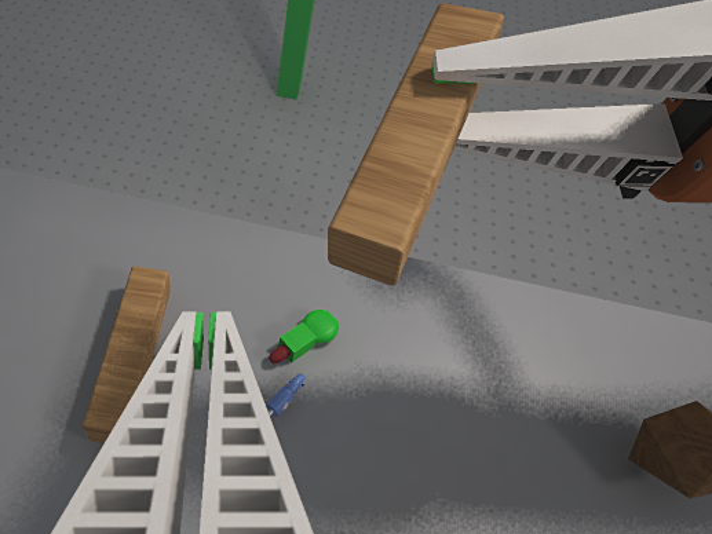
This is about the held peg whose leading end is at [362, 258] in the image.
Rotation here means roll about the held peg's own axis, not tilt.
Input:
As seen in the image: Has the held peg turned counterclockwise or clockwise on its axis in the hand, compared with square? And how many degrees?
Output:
counterclockwise, 7.1°
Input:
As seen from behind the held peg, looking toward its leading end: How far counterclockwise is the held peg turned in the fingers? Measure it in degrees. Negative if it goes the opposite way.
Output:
-7.1
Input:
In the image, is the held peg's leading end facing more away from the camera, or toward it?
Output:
toward
